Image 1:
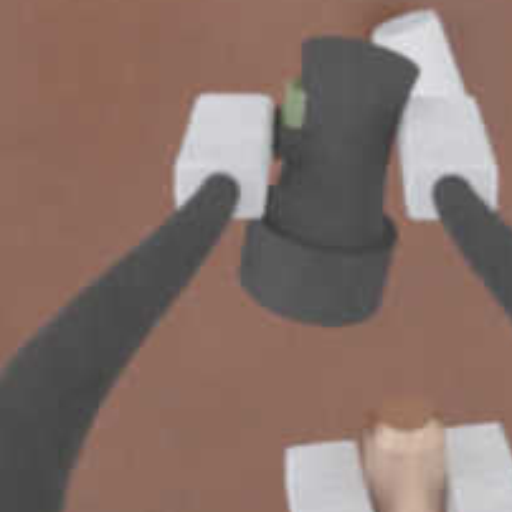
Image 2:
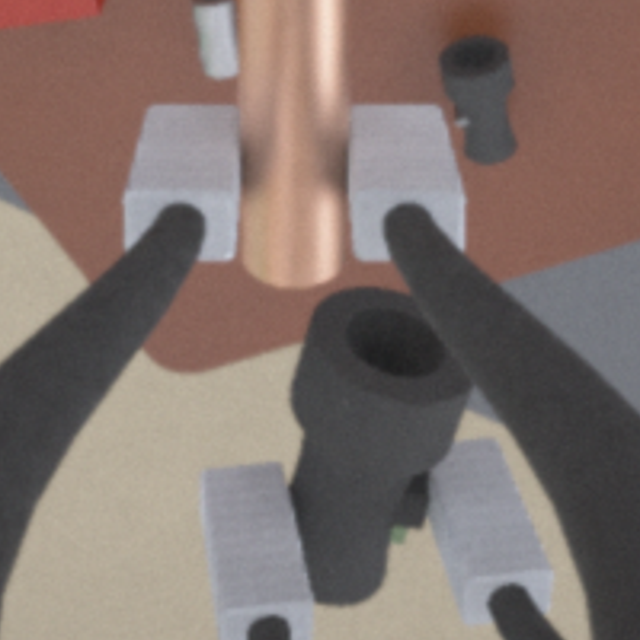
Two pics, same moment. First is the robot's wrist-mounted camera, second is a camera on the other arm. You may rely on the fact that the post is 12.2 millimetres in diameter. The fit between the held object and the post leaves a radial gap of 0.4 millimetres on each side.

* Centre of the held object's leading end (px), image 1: [309, 285]
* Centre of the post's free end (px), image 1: [405, 414]
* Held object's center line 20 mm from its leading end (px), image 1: [336, 165]
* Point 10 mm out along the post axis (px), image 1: [404, 355]
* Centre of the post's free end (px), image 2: [294, 267]
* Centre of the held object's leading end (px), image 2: [394, 341]
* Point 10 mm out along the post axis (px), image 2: [293, 335]
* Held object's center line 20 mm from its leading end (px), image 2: [355, 459]
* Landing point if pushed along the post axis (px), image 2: [399, 225]
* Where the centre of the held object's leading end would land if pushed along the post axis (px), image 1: [312, 389]
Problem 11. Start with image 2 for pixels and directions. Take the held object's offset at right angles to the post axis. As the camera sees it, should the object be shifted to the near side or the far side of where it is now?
the near side
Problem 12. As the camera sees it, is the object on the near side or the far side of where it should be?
the far side
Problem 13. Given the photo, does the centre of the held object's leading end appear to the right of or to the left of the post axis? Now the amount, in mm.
12.4 mm right
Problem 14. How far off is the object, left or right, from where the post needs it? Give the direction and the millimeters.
12.4 mm right
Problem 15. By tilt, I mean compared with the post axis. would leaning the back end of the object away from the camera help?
yes
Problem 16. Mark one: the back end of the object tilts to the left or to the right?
left
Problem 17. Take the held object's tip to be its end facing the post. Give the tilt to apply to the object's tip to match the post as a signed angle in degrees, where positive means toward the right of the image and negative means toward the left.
-13°
